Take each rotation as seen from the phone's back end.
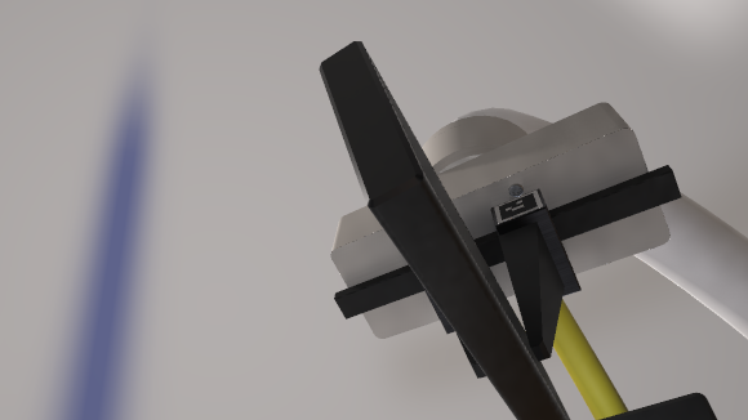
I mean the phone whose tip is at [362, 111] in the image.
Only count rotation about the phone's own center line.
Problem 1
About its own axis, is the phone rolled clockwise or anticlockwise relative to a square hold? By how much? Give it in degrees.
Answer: Clockwise, 7°
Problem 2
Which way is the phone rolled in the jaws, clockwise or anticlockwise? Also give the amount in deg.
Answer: Clockwise, 7°
